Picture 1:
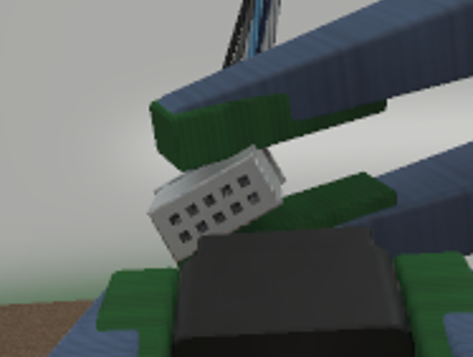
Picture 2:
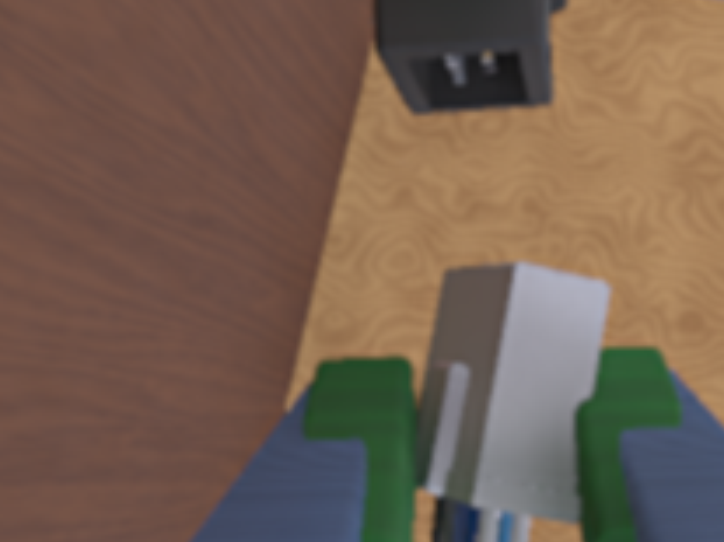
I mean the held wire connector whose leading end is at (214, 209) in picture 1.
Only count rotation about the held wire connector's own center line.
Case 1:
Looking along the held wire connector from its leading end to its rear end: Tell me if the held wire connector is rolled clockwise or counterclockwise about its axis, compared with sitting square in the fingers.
counterclockwise
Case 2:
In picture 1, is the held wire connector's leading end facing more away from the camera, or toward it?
toward
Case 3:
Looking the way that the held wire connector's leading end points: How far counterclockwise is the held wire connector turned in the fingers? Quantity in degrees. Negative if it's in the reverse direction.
-22
